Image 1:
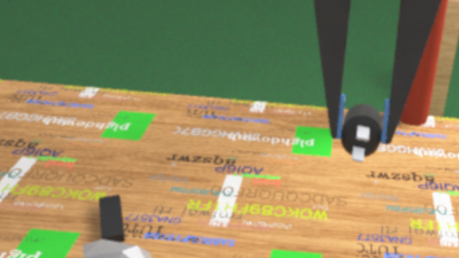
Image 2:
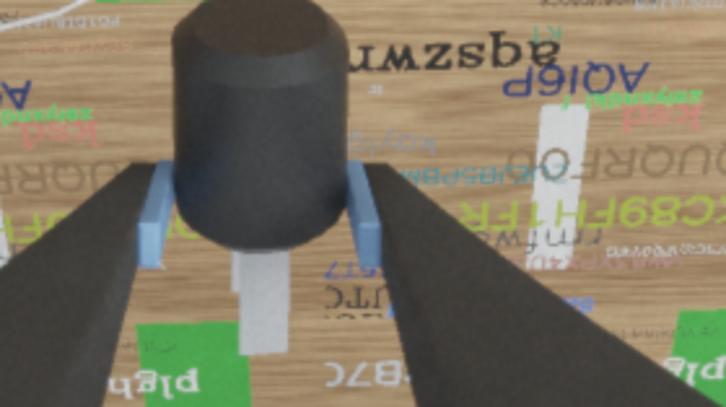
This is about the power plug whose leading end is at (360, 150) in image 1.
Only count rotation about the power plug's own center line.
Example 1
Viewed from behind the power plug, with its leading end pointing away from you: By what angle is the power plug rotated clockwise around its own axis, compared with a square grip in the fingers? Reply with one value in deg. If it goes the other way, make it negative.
-6
